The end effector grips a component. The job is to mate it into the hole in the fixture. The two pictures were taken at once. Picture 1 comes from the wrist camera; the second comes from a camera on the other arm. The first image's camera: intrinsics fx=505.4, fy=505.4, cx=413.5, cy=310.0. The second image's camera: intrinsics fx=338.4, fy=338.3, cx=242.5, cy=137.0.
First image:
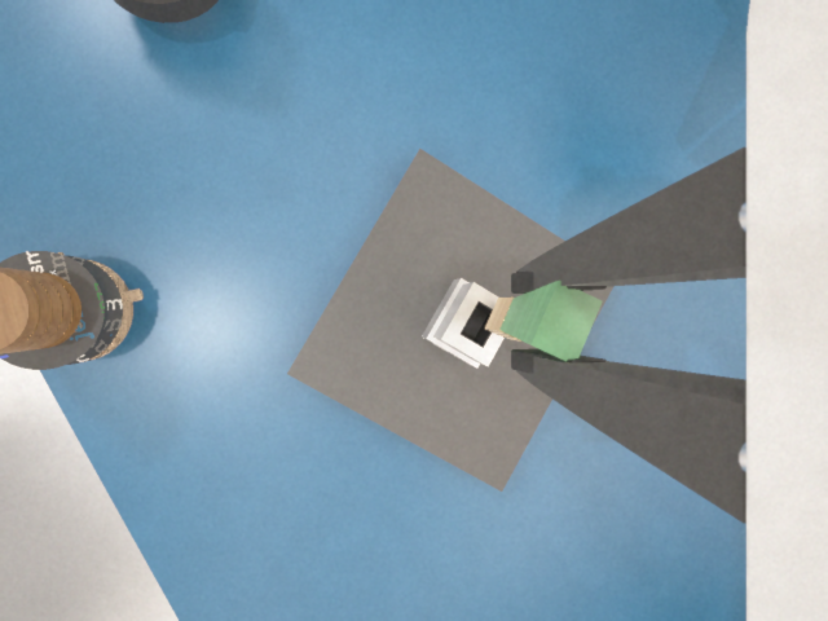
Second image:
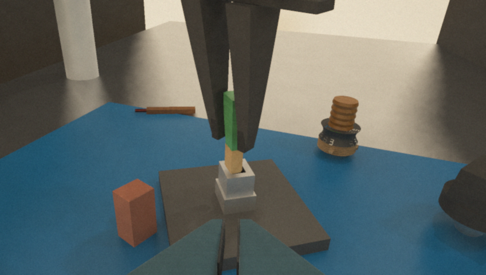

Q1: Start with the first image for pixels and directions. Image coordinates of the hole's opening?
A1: [480, 324]
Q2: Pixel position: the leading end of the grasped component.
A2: [499, 317]
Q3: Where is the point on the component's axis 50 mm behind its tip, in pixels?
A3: [552, 321]
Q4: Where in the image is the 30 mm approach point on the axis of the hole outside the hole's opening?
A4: [505, 327]
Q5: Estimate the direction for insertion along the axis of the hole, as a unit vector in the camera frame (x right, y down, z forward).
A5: [-0.15, 0.00, 0.99]
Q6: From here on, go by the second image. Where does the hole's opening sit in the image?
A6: [236, 168]
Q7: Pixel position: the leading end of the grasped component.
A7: [232, 169]
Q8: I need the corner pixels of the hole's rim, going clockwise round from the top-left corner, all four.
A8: [227, 164], [239, 162], [245, 172], [232, 173]
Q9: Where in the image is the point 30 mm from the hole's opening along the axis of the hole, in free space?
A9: [238, 133]
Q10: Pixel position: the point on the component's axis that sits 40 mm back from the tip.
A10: [235, 121]
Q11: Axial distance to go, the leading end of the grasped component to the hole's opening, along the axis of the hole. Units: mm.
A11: 3 mm
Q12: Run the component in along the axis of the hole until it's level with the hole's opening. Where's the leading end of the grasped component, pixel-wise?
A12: [232, 172]
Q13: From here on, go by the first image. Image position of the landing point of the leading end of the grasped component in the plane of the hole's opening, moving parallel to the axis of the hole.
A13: [497, 317]
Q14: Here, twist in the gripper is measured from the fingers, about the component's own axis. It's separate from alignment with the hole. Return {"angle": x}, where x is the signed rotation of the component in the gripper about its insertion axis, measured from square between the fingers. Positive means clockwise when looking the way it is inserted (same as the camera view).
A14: {"angle": 24.1}
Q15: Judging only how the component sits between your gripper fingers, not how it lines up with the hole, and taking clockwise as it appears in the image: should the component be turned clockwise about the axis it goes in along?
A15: No
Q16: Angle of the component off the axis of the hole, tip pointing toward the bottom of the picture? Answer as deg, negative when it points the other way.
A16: -0.4
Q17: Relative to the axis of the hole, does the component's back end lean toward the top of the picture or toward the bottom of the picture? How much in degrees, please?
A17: down, 0.4°
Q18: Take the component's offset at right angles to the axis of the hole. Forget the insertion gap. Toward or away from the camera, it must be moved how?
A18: Toward the camera
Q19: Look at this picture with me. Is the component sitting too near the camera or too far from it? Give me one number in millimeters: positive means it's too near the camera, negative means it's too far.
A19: -7 mm
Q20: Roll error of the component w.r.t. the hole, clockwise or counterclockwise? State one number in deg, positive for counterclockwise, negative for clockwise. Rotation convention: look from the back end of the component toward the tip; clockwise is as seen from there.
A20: 6.1
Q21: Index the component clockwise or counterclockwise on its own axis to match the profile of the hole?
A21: clockwise
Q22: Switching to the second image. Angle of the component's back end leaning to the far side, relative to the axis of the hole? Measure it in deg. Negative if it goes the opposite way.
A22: 0.4
